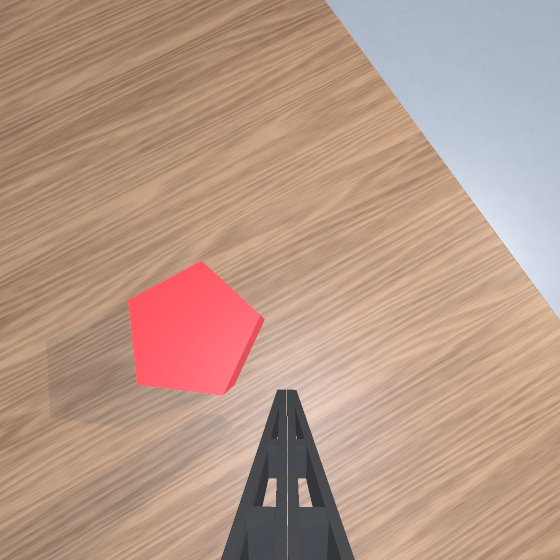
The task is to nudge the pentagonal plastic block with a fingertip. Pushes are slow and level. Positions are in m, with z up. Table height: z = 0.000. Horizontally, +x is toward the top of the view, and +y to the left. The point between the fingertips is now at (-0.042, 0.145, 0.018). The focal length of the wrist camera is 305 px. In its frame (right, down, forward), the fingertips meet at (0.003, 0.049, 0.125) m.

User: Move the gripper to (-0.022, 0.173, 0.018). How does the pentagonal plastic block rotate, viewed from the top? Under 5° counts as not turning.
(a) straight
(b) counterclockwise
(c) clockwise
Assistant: a

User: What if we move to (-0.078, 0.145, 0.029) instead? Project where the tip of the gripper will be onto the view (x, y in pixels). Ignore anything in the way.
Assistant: (287, 512)

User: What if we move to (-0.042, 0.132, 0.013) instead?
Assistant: (317, 396)

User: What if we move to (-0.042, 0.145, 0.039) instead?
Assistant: (286, 410)

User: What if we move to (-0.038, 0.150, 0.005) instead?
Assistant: (276, 384)
